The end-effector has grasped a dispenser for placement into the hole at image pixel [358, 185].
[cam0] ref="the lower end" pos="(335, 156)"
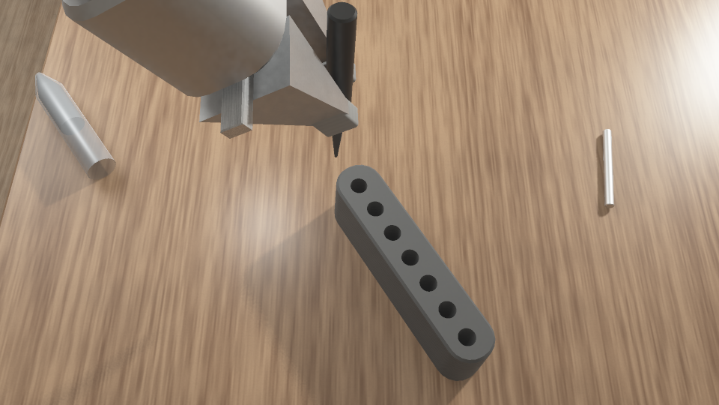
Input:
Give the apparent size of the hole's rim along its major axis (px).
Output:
17 px
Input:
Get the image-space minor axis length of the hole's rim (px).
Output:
14 px
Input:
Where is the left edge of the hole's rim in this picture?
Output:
(350, 185)
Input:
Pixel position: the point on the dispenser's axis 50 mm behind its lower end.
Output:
(338, 89)
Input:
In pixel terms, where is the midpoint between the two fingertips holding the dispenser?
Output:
(341, 100)
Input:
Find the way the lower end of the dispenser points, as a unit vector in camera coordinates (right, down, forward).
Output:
[-0.05, 0.55, 0.84]
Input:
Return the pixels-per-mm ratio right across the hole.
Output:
1.9
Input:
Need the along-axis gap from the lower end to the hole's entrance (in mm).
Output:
24.2 mm
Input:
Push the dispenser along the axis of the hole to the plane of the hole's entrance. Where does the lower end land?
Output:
(334, 180)
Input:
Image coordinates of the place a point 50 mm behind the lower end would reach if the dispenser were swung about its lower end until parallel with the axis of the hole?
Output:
(339, 96)
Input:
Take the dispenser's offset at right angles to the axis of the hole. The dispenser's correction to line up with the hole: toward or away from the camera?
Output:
Toward
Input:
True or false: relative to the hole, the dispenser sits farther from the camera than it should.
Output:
True
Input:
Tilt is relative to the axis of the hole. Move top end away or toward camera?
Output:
toward
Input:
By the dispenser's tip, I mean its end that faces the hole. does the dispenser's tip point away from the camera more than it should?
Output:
no
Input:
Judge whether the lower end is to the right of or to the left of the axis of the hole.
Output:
left
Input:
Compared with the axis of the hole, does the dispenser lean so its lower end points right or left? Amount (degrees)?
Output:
right, 1°
